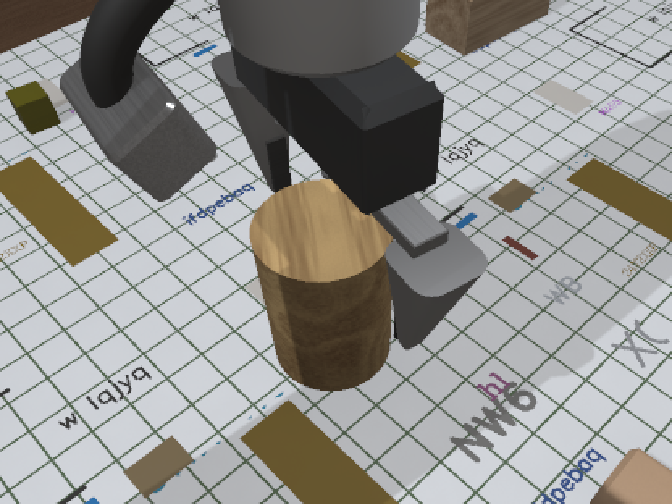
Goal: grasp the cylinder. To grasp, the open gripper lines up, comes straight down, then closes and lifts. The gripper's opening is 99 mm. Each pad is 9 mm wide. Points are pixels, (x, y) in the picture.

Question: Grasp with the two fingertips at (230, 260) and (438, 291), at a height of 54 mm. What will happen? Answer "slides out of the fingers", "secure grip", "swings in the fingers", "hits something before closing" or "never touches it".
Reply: secure grip
